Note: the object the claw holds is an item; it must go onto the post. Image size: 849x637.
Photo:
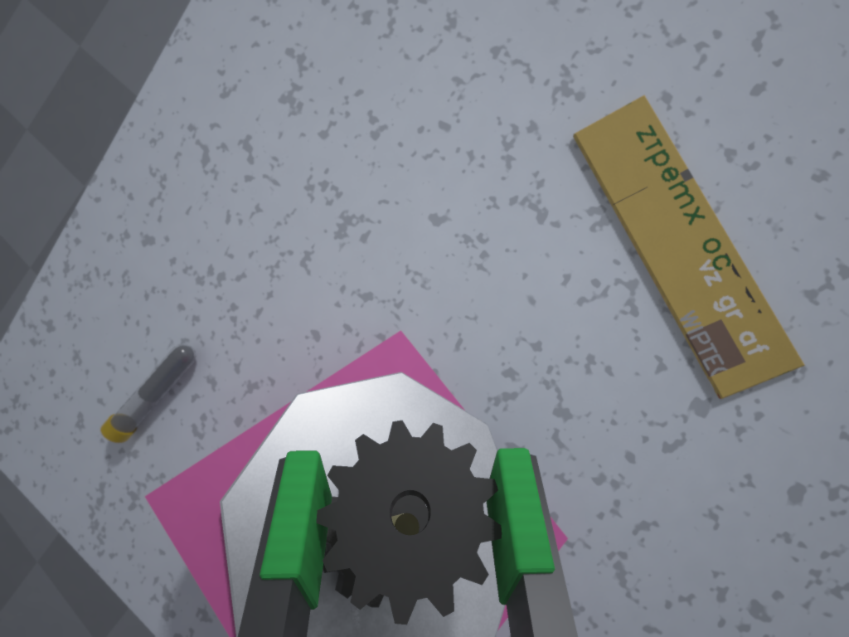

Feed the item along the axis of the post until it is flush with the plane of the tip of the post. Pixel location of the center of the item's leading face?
(402, 516)
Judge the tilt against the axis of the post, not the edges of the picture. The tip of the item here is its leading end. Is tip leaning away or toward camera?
away
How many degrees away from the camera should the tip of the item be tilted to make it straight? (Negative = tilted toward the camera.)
-15°
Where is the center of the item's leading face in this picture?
(410, 515)
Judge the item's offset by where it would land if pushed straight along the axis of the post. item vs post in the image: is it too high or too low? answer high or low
high
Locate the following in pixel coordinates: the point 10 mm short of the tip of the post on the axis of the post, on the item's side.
(417, 525)
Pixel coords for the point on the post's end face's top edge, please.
(405, 513)
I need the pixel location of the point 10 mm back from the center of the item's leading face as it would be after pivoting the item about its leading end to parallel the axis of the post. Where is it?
(421, 512)
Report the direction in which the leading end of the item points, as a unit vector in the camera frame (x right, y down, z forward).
[-0.03, 0.45, 0.89]
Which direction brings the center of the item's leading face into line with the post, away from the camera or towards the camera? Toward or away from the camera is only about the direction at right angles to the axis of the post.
away
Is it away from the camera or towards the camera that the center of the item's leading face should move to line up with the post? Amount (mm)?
away, 0.7 mm
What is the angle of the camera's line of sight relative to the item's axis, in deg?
2°
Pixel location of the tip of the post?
(406, 527)
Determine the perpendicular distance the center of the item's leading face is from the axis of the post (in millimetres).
2.7 mm
